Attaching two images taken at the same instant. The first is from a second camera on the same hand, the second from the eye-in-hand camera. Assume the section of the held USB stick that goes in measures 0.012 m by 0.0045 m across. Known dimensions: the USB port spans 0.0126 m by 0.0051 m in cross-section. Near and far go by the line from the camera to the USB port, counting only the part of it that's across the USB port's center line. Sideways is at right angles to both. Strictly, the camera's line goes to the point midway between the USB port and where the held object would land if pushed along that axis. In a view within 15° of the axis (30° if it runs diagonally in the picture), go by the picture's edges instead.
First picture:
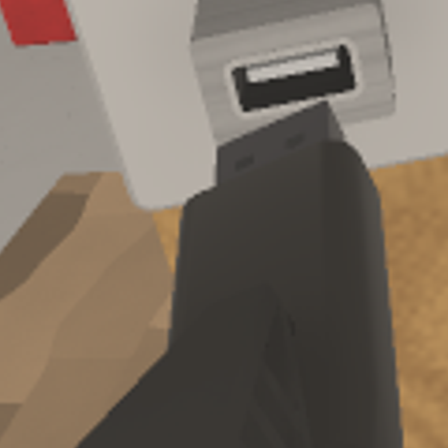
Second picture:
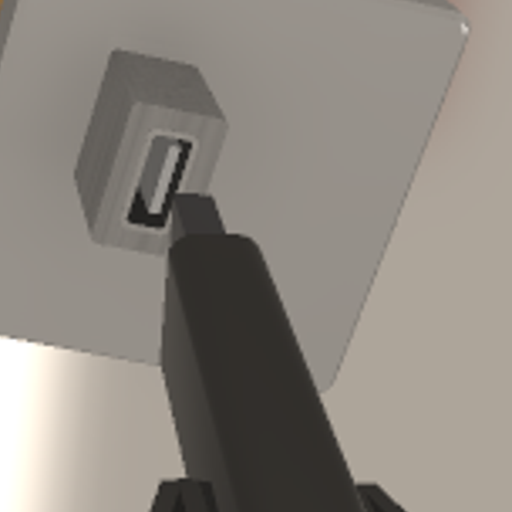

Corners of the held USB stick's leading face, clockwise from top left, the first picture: x=215, y=145, x=326, y=97, x=345, y=135, x=236, y=182
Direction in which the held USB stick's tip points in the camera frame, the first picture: [-0.01, -0.69, 0.72]
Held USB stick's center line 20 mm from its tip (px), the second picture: x=225, y=357
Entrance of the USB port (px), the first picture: x=294, y=79
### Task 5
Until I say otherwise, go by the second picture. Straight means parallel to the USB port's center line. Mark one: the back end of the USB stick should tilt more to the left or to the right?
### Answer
right
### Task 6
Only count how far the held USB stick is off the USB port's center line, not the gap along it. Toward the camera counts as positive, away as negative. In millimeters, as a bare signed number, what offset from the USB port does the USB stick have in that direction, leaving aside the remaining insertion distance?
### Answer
1
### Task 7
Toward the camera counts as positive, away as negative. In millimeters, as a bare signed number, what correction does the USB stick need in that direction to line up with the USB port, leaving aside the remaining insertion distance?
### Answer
-1
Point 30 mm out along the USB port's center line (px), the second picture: x=222, y=341
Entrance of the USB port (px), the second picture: x=159, y=182
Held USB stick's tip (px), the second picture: x=189, y=240
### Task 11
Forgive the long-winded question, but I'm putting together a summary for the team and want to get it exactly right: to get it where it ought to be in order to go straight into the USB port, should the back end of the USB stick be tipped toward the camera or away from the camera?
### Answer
Away
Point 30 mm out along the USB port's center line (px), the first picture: x=289, y=220
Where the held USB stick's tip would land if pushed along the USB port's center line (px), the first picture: x=283, y=80
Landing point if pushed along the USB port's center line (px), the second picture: x=162, y=174
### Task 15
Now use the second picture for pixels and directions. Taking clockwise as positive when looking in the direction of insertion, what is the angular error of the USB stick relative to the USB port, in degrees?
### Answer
-13°
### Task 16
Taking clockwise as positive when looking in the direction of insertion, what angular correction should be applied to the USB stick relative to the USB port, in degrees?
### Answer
13°
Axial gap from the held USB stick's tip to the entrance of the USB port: 14 mm
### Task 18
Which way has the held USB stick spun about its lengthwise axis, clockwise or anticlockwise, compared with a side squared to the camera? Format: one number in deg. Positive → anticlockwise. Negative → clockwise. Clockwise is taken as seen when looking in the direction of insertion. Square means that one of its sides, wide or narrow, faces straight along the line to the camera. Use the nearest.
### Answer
-19
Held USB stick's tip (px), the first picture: x=280, y=140
